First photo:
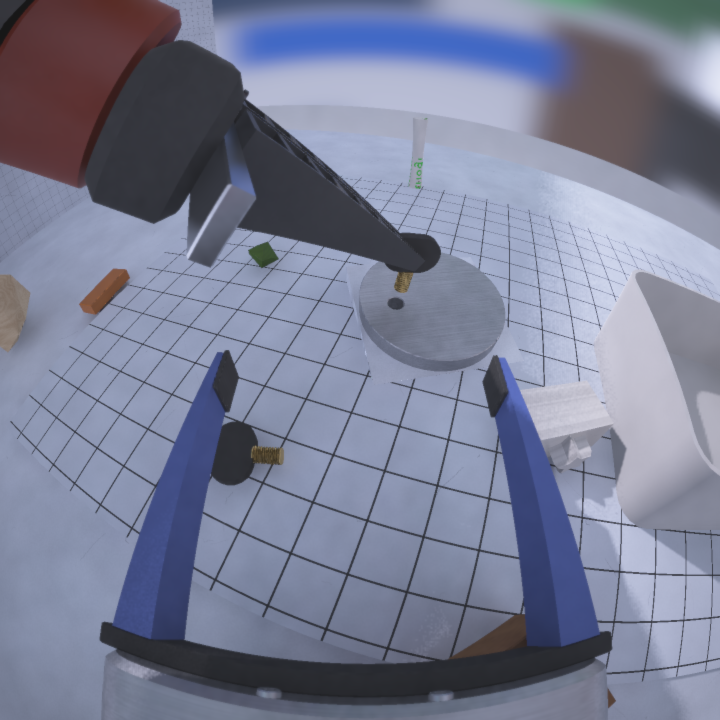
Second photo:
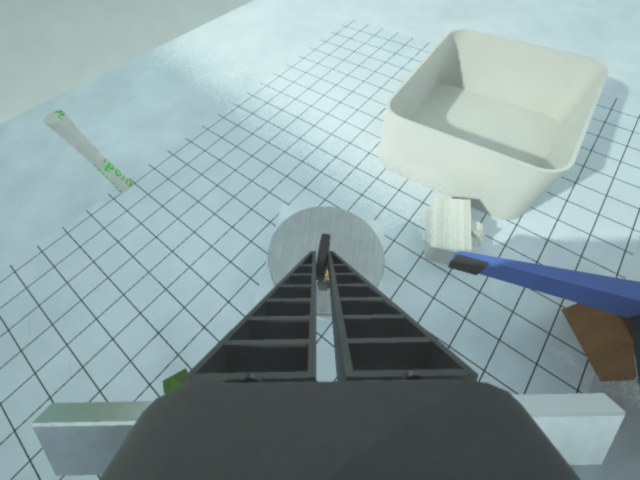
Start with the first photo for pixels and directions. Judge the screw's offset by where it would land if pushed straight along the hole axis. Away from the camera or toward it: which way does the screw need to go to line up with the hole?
toward

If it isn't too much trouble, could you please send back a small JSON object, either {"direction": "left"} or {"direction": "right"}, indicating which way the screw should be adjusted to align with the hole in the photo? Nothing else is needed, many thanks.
{"direction": "left"}

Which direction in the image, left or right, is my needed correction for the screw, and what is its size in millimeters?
Left, 1.4 mm

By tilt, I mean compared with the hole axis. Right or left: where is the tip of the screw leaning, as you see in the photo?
left

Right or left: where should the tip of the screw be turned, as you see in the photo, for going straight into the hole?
right

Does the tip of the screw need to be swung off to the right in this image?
Yes.

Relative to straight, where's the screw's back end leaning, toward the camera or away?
It's leaning away from the camera.
